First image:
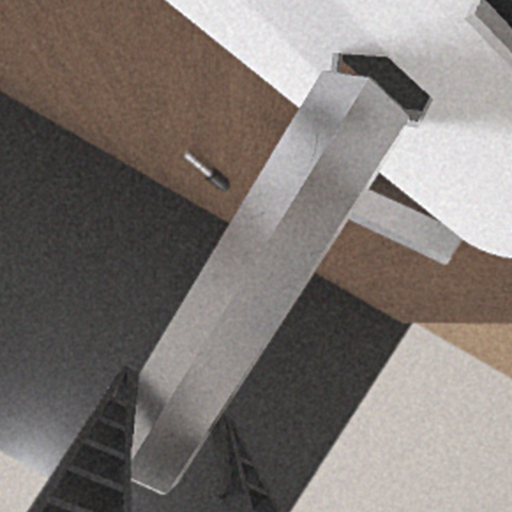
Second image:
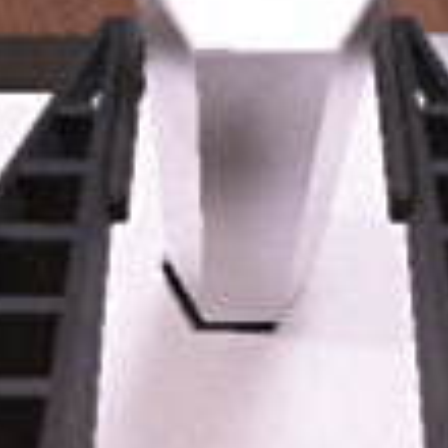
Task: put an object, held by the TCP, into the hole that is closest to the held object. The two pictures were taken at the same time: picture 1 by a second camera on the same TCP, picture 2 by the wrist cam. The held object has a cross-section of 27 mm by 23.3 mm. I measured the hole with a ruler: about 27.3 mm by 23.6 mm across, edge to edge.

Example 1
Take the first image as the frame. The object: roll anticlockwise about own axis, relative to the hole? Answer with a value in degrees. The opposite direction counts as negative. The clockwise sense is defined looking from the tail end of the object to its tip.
0

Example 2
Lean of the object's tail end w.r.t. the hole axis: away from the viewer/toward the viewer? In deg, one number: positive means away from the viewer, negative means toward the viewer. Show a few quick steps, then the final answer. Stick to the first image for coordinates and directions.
If it were straight, the object would be seen about 66° from end-on
It's seen about 66° from end-on
Its tail end leans 66 - 66 = 0°
So: 0

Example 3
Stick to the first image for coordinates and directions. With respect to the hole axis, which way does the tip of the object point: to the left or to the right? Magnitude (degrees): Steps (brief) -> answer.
Tip at (363,104)
50 mm back along its center line: (251,283)
If it were straight, that would be at (257,287)
The difference has a component of 7.1 px to the left
At about 3.81 px/mm, that's 7.1 / 3.81 = 1.9 mm
Its tail end leans asin(1.9 / 50) = 2° that way, so its tip points to the right
So: right, 2°

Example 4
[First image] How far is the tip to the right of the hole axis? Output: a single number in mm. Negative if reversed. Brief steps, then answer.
Tip at (363,104), hole at (377,92)
Gap along the axis ≈ 4.2 mm
Pushed straight in, it lands at (373,88)
Its miss has a component of 5.7 px to the left
Scale that way ≈ 4.1 px/mm
Offset = 5.7 / 4.1 = 1.4 mm
So: -1.4
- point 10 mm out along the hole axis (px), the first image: (354,130)
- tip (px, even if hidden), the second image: (243,260)
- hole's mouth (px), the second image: (234,266)
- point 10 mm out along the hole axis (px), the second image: (233,251)
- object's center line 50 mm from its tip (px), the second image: (250,162)
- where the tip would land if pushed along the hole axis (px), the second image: (243,266)

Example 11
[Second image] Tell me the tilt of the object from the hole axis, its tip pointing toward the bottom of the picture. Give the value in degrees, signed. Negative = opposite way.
1

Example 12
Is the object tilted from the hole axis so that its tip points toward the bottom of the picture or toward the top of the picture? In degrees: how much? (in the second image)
down, 1°
